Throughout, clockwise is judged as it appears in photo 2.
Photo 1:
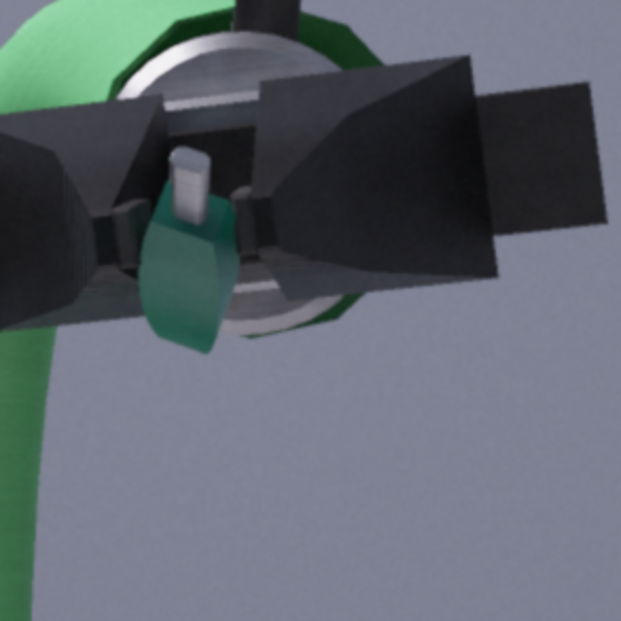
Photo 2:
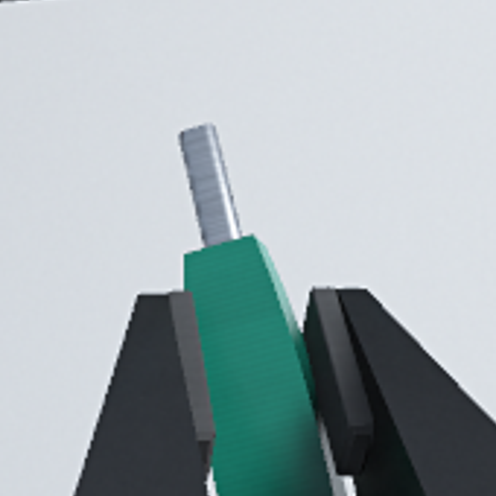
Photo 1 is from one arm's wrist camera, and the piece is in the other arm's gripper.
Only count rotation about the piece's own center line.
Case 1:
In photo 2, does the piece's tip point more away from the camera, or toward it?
away
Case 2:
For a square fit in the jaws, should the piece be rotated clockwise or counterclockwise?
clockwise
